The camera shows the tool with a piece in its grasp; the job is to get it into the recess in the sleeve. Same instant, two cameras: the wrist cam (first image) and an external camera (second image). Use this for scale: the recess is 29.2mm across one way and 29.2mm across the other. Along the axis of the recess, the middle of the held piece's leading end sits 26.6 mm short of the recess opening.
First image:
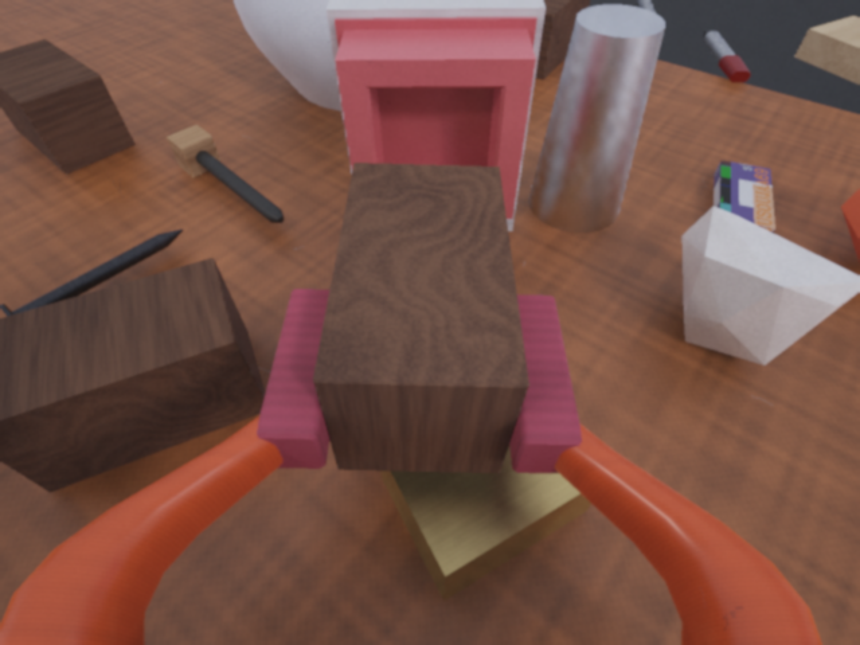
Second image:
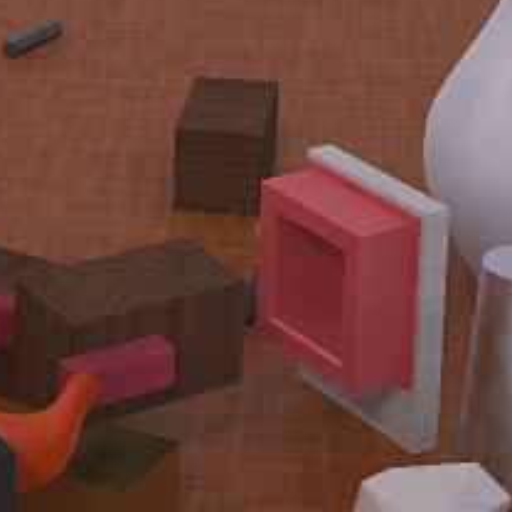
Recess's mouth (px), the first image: (435, 150)
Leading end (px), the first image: (425, 221)
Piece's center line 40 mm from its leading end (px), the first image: (421, 384)
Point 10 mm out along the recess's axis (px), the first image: (435, 174)
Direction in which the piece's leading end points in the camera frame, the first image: [0.01, -0.77, 0.64]
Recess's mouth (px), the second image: (306, 286)
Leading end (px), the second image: (214, 308)
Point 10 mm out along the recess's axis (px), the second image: (273, 295)
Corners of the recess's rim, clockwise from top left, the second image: (274, 212), (343, 252), (338, 362), (270, 318)
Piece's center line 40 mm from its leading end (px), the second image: (73, 346)
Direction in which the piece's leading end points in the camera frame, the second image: [0.81, -0.10, 0.57]
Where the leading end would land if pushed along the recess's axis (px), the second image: (301, 284)
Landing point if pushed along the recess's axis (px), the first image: (427, 150)
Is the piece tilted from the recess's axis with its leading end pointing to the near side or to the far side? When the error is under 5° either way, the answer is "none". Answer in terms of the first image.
none
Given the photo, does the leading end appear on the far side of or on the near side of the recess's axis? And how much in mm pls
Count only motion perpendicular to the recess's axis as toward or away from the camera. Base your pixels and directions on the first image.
Far side, 0.3 mm
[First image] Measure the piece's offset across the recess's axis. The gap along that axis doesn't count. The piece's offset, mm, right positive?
-2.0 mm
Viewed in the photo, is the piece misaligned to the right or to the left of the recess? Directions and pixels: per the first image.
Left
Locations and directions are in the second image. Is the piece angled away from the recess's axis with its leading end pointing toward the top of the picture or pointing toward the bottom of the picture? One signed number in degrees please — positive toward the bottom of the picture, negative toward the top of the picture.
0
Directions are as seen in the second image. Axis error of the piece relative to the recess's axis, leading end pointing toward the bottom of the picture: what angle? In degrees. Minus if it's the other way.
0
